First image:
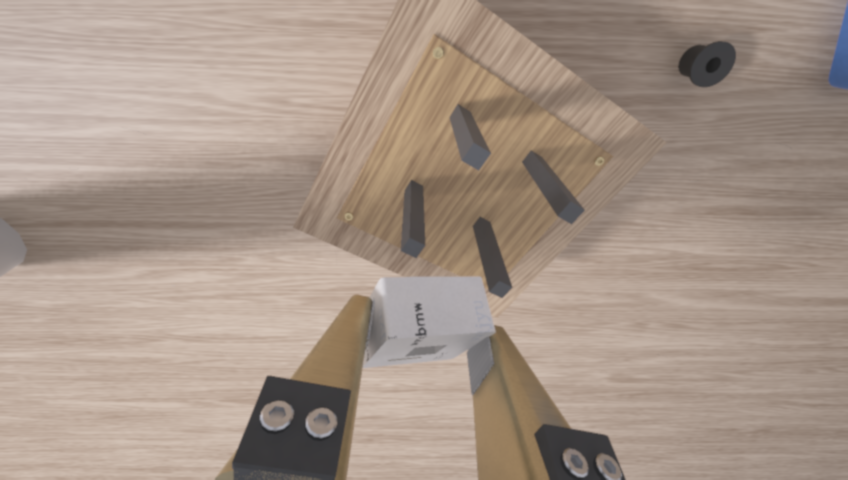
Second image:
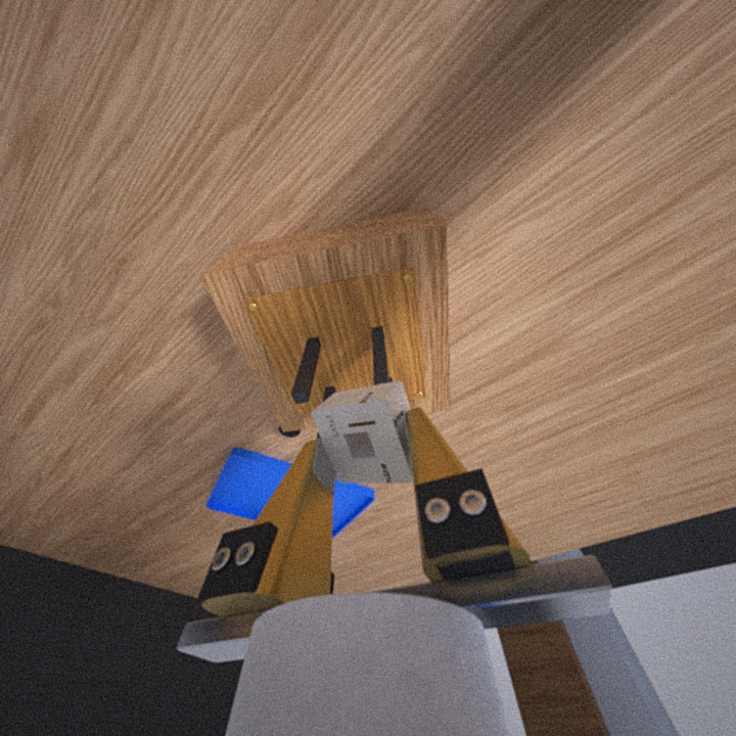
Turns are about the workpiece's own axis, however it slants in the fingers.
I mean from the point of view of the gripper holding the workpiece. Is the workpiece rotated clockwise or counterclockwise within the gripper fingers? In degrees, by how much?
clockwise, 4°
